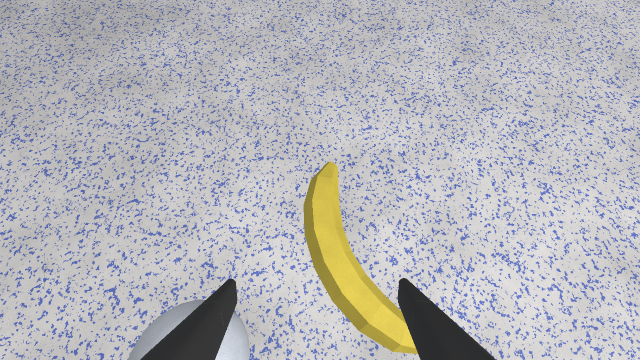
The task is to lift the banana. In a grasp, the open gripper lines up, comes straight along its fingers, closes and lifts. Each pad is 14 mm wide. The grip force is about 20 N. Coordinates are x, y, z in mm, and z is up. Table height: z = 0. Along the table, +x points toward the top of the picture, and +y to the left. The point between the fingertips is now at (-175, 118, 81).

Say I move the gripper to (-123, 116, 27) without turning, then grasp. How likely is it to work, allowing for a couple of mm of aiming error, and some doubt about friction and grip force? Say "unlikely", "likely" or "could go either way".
could go either way
